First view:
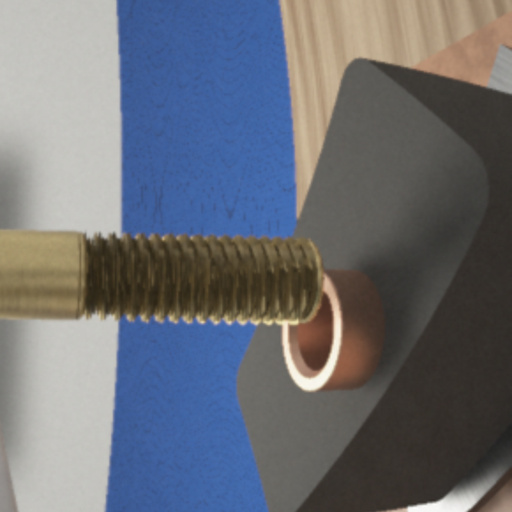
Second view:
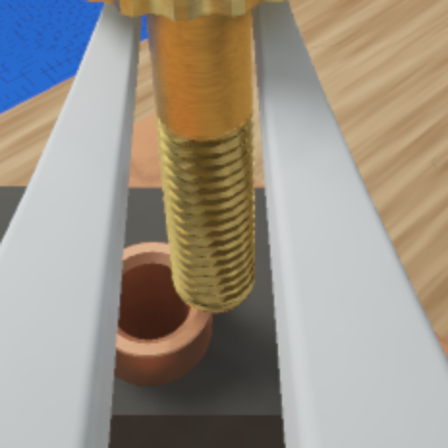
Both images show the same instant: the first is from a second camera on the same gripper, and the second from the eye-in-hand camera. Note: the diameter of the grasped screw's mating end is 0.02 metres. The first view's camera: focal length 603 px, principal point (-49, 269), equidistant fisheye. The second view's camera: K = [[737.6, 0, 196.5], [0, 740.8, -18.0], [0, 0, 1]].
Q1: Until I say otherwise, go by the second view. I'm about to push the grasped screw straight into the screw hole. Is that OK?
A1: Not yet. Tilt the grasped screw's rear end 3° to the right and 3° nearer to the camera, pivoting on its leading end. Shift the grasped screw 15 mm to the left. Then slide it straight in.

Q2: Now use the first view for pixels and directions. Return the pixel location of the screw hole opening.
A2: (309, 329)

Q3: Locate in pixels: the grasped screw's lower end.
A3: (307, 280)

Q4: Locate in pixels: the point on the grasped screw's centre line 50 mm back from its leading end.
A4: (96, 276)

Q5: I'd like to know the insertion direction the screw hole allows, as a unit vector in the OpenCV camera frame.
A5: [1.00, 0.03, -0.06]

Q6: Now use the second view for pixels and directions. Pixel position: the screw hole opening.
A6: (150, 295)

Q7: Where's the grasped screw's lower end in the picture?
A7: (214, 277)

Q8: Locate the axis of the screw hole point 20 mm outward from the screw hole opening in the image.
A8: (147, 244)

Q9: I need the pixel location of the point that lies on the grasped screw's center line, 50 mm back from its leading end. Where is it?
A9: (204, 119)

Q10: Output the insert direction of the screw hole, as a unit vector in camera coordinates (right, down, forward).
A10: [0.00, 0.82, 0.57]

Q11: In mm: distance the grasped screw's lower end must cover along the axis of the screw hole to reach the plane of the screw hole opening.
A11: 7 mm

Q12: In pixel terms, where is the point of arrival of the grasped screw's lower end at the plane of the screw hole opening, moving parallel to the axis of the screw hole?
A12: (213, 294)

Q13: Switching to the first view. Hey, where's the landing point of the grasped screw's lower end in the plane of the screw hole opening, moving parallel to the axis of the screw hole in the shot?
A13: (331, 281)
